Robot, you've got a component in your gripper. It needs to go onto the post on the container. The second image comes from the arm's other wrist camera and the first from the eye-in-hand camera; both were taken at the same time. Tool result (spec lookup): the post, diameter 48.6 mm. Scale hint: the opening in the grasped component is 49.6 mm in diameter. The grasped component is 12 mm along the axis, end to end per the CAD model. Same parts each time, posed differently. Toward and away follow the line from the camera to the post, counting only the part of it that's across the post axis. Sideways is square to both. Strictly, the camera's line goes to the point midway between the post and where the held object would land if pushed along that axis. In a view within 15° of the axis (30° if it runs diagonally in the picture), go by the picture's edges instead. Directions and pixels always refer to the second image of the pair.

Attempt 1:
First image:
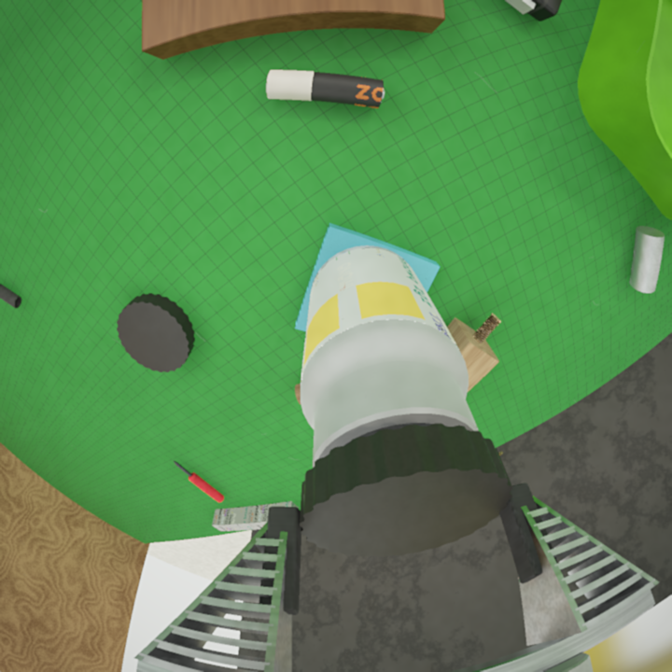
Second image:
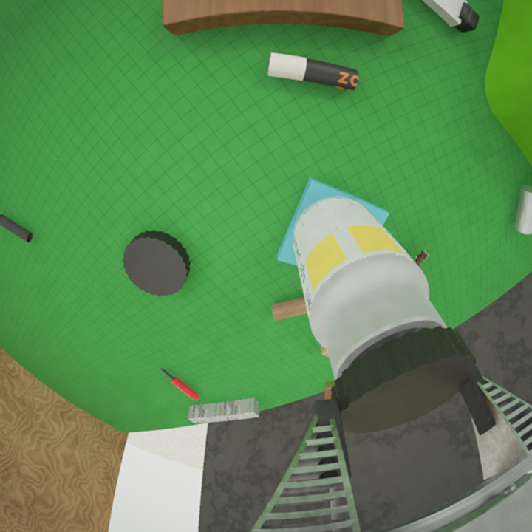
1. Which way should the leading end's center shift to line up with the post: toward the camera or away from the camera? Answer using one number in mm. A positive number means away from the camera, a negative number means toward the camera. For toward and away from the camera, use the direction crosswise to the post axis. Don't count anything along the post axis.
0

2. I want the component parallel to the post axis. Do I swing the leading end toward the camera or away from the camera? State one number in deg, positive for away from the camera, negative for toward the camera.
0
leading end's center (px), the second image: (400, 376)
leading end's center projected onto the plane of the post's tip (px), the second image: (394, 363)
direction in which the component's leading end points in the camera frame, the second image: [-0.02, -0.55, 0.83]

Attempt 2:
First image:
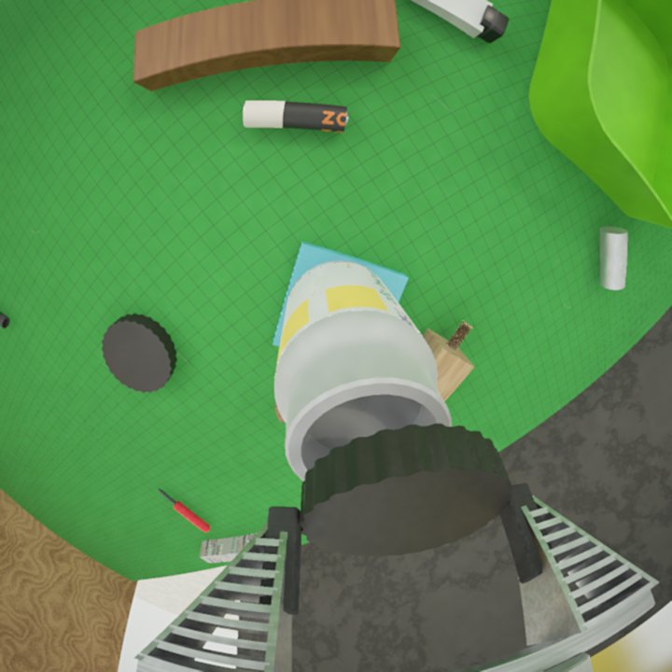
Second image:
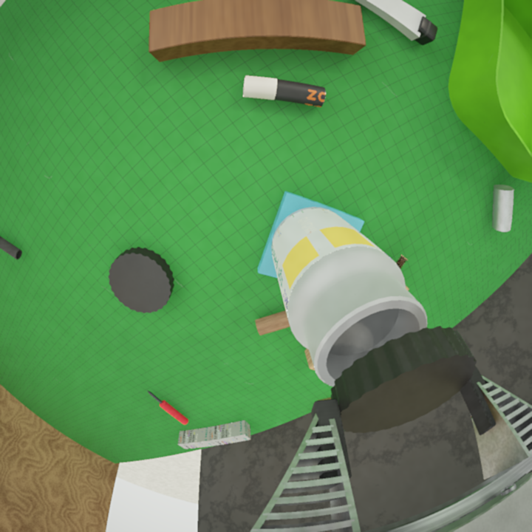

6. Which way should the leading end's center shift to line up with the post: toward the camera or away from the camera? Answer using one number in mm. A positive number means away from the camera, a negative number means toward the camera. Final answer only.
-7

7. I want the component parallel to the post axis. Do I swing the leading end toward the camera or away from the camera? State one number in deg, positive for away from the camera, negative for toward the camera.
4
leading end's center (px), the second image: (400, 376)
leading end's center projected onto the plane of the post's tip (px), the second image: (387, 355)
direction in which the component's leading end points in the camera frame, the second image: [-0.02, -0.55, 0.83]
